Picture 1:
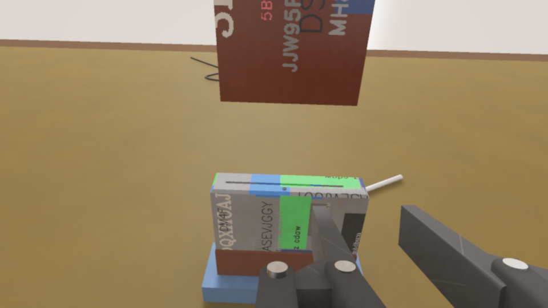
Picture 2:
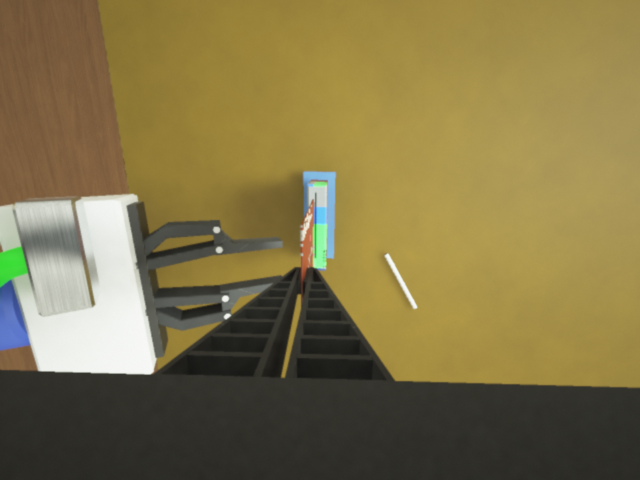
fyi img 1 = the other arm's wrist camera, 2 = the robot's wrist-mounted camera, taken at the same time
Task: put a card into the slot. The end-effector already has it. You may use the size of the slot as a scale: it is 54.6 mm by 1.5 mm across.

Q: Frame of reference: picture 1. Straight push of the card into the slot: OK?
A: Yes. It's lined up and straight, so push it straight in.
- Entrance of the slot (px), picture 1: [284, 184]
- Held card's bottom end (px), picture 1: [288, 103]
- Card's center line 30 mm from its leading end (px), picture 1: [292, 22]
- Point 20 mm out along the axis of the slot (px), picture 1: [286, 146]
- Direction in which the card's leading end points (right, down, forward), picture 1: [-0.02, 0.86, 0.52]
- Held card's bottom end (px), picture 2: [313, 238]
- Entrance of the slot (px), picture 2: [315, 226]
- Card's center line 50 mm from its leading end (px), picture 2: [308, 262]
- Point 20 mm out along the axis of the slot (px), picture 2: [314, 232]
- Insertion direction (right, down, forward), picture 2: [0.03, -0.25, 0.97]
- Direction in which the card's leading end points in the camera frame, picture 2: [0.03, -0.25, 0.97]
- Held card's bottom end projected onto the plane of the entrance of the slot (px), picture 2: [315, 226]
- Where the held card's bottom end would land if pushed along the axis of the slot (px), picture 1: [284, 184]
